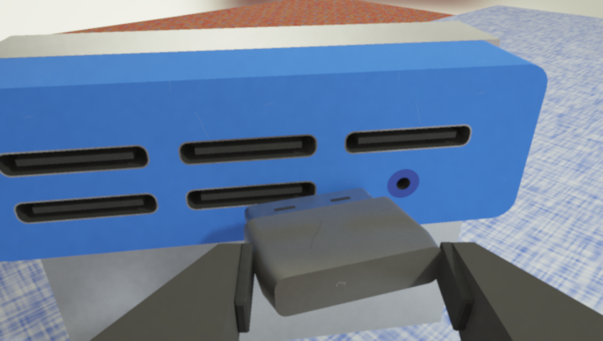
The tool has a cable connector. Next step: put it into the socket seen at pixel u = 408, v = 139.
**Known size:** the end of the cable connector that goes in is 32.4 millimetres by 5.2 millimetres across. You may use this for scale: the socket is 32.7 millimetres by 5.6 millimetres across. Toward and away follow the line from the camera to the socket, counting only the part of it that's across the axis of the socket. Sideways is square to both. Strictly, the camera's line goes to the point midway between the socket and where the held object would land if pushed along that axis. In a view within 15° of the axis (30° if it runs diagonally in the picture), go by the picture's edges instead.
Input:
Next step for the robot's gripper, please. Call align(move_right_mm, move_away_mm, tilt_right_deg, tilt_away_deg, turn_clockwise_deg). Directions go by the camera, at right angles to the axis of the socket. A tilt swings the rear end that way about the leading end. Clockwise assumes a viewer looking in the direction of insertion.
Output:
align(30.5, -1.2, -11, 2, 0)
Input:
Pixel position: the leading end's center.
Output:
[307, 205]
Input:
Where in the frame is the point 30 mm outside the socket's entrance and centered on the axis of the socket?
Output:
[462, 203]
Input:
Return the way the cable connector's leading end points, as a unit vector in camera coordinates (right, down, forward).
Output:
[-0.30, -0.35, 0.89]
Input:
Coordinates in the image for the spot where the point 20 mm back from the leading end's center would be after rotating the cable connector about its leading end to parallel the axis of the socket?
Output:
[321, 256]
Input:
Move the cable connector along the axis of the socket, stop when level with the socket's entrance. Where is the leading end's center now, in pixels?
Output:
[304, 196]
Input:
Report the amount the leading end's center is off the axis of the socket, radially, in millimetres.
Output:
30.5
